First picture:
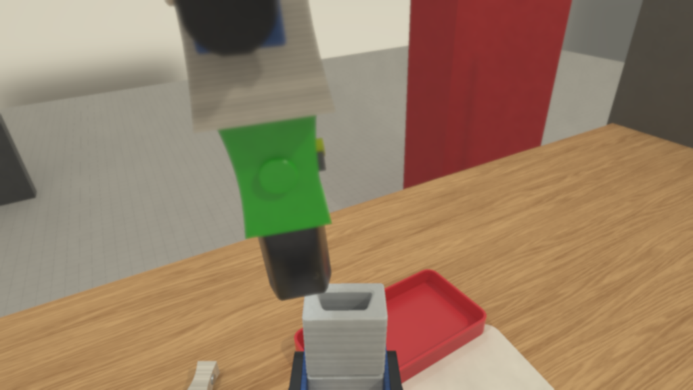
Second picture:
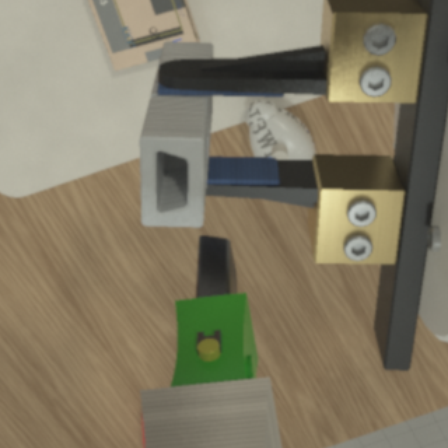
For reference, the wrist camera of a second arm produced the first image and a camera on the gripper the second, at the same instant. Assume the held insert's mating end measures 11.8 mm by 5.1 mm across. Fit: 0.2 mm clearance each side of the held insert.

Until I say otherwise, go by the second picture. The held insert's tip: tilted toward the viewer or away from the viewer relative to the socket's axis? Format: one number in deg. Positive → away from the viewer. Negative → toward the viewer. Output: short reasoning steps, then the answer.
If it were straight, the held insert would be seen about 34° from end-on
It's seen about 39° from end-on
Its back end leans 39 - 34 = 5° away from the viewer, so its tip points toward the viewer
Answer: -5

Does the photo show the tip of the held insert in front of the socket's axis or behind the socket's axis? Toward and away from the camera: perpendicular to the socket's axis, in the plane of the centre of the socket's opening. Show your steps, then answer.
The second picture: tip at [219, 260], socket at [171, 184]
The first picture: tip at [302, 287], socket at [344, 299]
Let g be the gap along the axis, d the offset away from the second picture's camera, and s the offset to the right in the second picture
s ≈ 9.2 mm
In the second picture it looks 11.2 mm out along the axis: 0.49 g + 0.87 d - 0.05 s = 11.2
In the first picture it looks 2.2 mm out along the axis: 0.72 g + 0.06 d - 0.69 s = 2.2
Solving: g = 11.3 mm, d = 7.0 mm
Answer: Behind

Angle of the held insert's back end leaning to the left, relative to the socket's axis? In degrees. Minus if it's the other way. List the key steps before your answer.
Tip at [219, 260]
30 mm back along its center line: [216, 399]
If it were straight, that would be at [212, 384]
The difference has a component of 5.0 px to the right
At about 7.39 px/mm, that's 5.0 / 7.39 = 0.7 mm
Its back end leans asin(0.7 / 30) = 1° that way, so its tip points to the left
Answer: -1

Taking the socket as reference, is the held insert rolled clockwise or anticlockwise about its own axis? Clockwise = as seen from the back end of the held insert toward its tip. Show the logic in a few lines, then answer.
Across its tip, its midline runs from [204, 262] to [233, 258]
Matched to the socket, that would run from [204, 260] to [233, 260]
So it's rolled about 9° anticlockwise
Answer: Anticlockwise
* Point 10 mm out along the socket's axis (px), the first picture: [344, 263]
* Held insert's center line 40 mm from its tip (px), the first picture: [259, 70]
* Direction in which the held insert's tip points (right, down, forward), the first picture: [0.09, 0.85, 0.52]
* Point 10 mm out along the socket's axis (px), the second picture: [167, 213]
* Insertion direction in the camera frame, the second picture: [0.02, -0.45, 0.89]
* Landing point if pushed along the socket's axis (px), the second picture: [220, 224]
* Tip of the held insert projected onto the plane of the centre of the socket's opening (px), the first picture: [305, 331]
